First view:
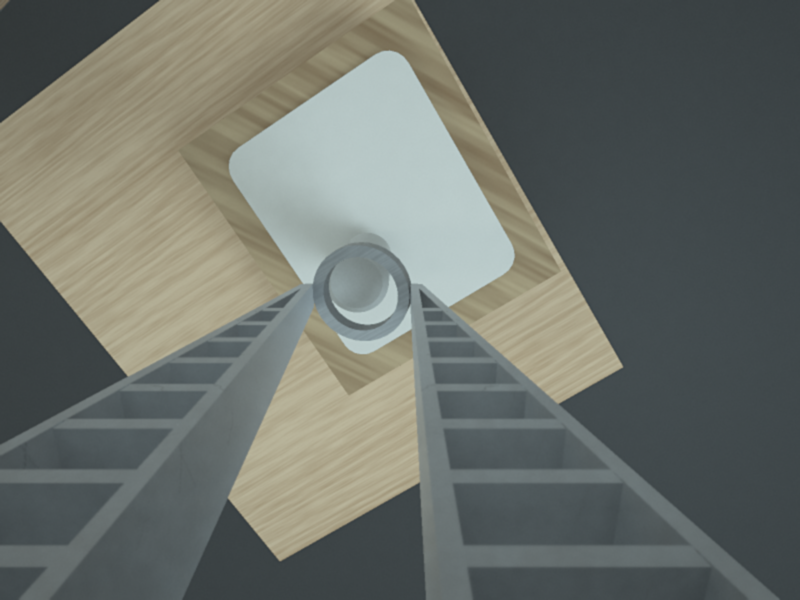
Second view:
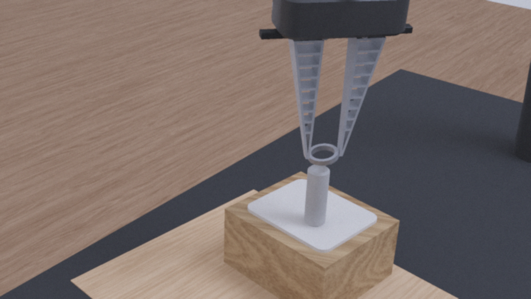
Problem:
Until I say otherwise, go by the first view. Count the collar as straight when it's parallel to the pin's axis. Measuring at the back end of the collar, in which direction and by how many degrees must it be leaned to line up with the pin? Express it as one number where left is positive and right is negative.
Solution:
-10°
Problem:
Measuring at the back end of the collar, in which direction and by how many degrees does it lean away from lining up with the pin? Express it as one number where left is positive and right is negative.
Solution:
+10°
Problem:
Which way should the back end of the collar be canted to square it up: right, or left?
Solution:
It should be canted right.
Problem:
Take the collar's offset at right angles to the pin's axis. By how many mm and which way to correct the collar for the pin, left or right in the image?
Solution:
3 mm left
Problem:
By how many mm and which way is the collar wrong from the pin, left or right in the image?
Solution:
3 mm right
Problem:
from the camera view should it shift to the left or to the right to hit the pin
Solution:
to the left
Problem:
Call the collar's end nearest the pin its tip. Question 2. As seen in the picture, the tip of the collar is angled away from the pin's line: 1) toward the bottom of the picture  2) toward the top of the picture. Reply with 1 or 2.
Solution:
2
